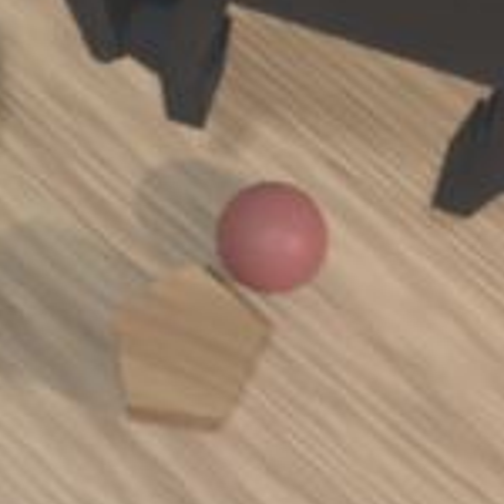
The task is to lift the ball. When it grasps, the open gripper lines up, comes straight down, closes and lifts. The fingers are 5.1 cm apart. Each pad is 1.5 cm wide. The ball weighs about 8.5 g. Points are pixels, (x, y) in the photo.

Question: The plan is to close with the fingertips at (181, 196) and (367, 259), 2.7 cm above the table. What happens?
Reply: It slips out of the fingers as they lift.
